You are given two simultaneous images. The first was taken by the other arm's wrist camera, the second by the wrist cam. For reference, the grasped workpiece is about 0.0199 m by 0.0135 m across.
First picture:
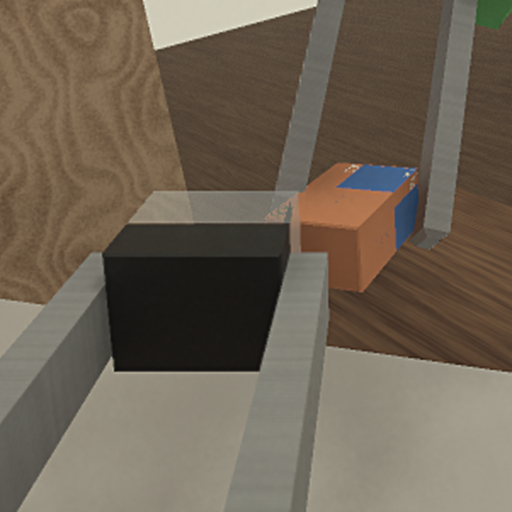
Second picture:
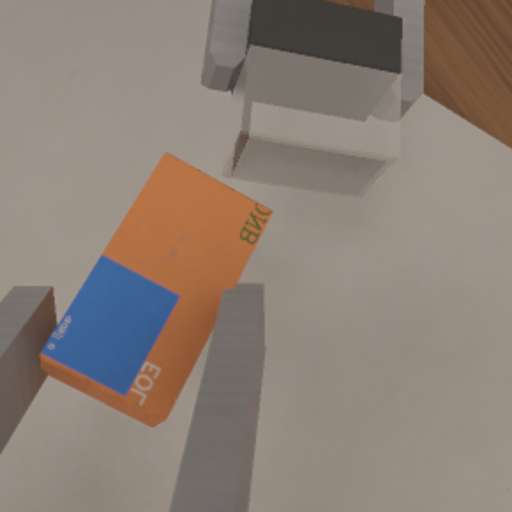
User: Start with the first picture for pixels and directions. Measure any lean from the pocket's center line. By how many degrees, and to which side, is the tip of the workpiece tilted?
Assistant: 19.4° to the left
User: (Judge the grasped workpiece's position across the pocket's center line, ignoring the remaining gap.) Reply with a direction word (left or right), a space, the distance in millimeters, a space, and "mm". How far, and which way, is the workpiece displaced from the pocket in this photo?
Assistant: right 15.6 mm
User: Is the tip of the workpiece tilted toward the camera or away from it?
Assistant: away
